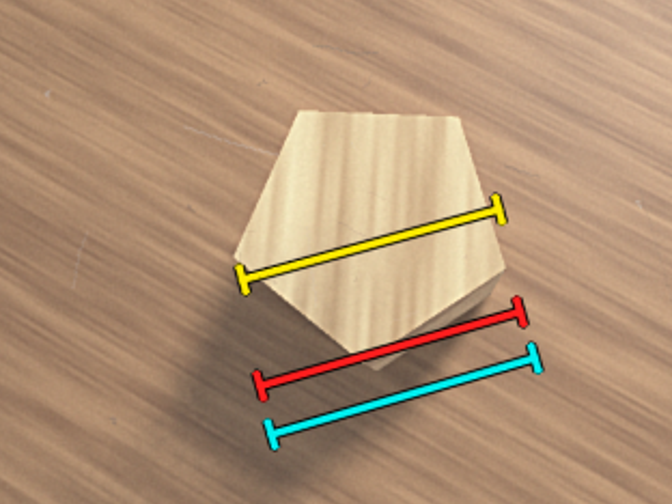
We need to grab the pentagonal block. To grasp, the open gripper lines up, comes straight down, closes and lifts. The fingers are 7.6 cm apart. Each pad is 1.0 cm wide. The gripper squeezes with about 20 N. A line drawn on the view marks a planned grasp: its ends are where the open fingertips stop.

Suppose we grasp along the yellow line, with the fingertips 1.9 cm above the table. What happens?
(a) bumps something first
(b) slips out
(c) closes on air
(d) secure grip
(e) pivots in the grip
d
